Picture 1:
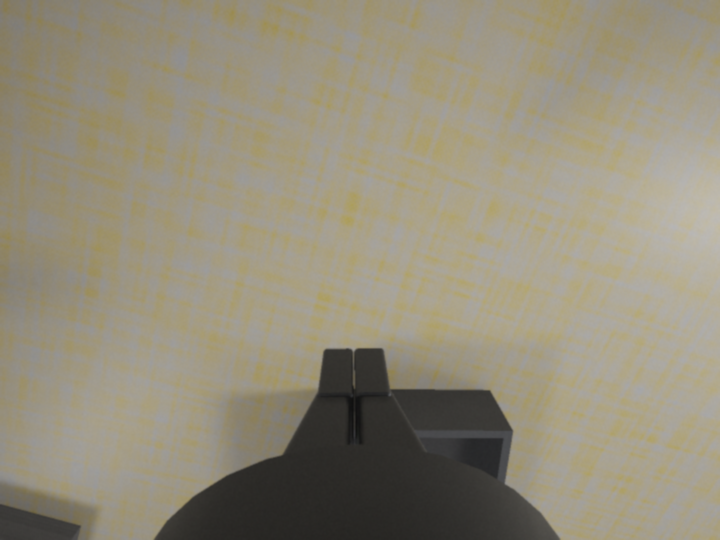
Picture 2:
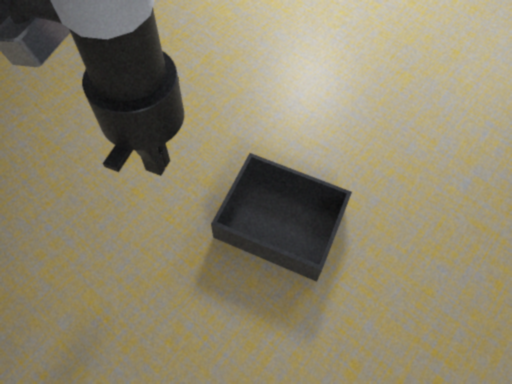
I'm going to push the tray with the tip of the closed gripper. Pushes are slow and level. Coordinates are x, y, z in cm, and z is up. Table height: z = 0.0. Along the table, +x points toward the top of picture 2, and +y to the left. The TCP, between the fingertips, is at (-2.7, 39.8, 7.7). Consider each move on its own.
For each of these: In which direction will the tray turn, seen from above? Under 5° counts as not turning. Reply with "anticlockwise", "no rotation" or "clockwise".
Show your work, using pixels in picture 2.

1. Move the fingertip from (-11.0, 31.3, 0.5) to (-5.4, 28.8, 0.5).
Center of mass: (281, 217)
Path: (252, 282) to (276, 227)
The line of the push goes through the center of mass.
That leaves almost no lever to turn it.
Answer: no rotation

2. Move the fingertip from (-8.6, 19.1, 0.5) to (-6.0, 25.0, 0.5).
Center of mass: (281, 217)
Path: (377, 258) to (315, 233)
The line of the push goes through the center of mass.
That leaves almost no lever to turn it.
Answer: no rotation

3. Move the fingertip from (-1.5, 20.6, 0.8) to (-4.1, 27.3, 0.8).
Center of mass: (281, 217)
Path: (354, 193) to (291, 215)
The line of the push goes through the center of mass.
The fingertip meets that side 44° from head-on, so it slides along it, and the force ends up left of the center of mass.
That turns it clockwise.
Answer: clockwise

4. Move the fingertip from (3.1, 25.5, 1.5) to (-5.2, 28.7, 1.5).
Center of mass: (281, 217)
Path: (306, 151) to (278, 221)
Looking along the push, its line passes 0.1 cm right of the center of mass.
That leaves almost no lever to turn it.
Answer: no rotation

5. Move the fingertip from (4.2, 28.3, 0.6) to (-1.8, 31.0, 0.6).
Center of mass: (281, 217)
Path: (279, 148) to (255, 195)
Looking along the push, its line passes 3.5 cm right of the center of mass.
Pushing on the right turns it counterclockwise.
Answer: anticlockwise

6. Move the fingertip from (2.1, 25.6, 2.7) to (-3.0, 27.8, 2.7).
Center of mass: (281, 217)
Path: (307, 153) to (288, 196)
Looking along the push, its line passes 0.1 cm right of the center of mass.
That leaves almost no lever to turn it.
Answer: no rotation
